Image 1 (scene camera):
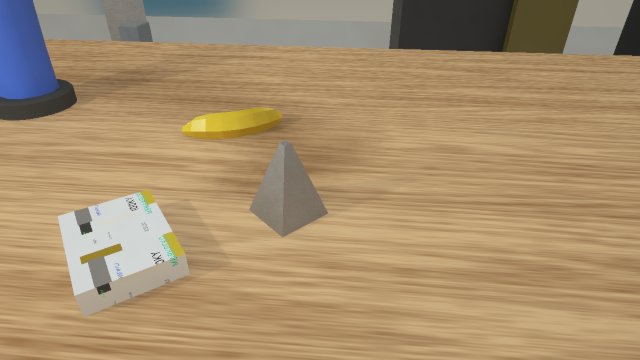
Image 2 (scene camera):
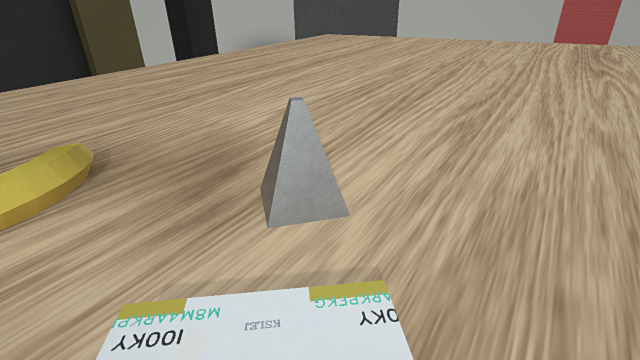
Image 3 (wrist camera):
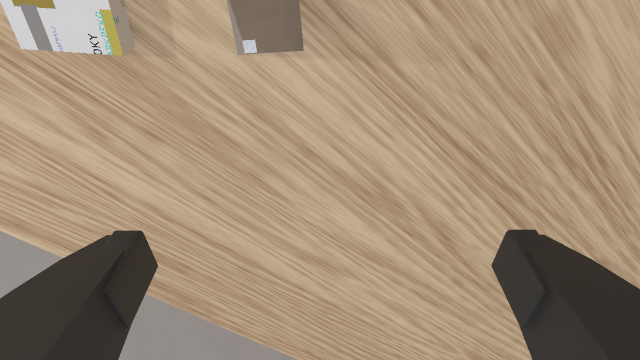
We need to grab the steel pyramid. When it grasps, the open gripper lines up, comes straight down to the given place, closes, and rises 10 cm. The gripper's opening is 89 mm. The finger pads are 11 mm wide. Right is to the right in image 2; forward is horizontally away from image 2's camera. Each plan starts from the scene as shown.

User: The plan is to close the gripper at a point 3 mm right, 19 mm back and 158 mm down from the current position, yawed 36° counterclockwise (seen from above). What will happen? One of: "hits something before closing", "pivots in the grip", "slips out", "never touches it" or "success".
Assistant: slips out

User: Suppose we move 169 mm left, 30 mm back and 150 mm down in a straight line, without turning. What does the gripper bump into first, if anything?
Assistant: Nothing

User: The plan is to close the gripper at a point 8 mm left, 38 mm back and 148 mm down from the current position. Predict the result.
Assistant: It's held firmly, and lifts cleanly.
